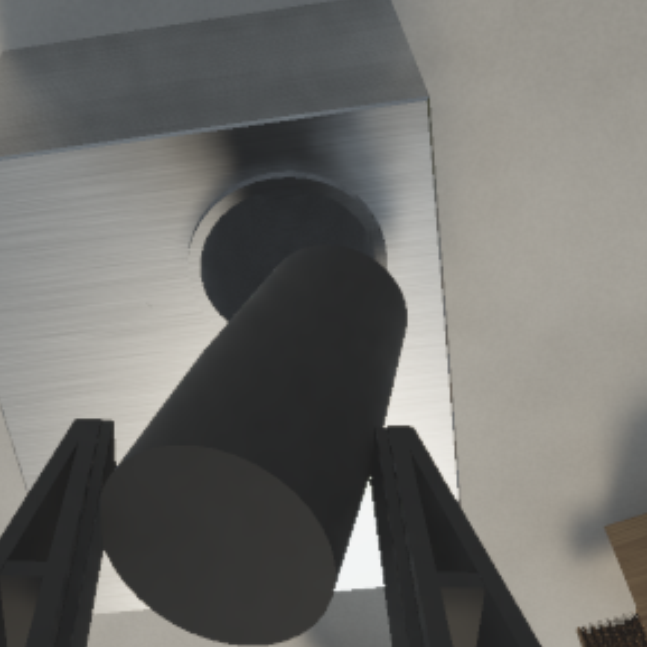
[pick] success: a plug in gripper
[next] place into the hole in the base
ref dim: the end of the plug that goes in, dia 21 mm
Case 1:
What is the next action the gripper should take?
Swing the plug's tail end 18° right and 2° to the far side, pivoting on its tip. Shift the plug 0.0054 m left and 0.0035 m to the near side. Then push it straight in.
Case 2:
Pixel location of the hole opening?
(287,268)
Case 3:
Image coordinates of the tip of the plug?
(335,310)
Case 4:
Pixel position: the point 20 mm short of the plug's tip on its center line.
(288,401)
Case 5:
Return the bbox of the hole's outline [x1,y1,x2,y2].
[200, 189, 374, 342]
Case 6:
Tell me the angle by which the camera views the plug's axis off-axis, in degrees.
33
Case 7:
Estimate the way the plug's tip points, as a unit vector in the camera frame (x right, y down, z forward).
[0.33, -0.44, 0.83]
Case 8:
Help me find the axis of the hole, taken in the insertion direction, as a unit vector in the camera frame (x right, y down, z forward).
[0.03, -0.47, 0.88]
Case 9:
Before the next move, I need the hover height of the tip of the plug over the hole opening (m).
0.0051
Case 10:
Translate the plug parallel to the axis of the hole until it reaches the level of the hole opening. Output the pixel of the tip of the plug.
(332,289)
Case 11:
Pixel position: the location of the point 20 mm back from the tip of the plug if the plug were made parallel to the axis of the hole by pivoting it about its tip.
(347,408)
